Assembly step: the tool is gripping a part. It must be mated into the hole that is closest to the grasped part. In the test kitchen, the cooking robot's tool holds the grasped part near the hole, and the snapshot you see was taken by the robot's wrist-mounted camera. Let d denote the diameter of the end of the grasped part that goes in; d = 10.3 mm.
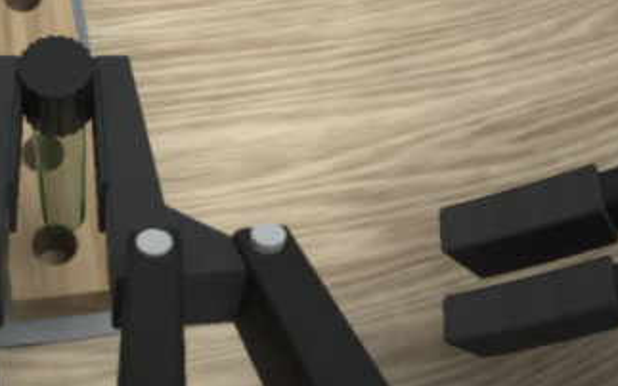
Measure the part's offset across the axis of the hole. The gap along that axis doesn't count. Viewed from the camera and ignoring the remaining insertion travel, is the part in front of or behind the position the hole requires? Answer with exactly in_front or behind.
in_front
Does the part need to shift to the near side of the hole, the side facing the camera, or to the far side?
far
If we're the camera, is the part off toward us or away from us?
toward us
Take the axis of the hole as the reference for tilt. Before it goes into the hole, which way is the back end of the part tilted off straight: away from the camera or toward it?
The back end is tilted 4° away from the camera.
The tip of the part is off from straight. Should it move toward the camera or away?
away
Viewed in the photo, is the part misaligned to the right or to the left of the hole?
Right
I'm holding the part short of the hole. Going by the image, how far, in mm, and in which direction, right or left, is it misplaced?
2 mm, right
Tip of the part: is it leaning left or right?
Right.
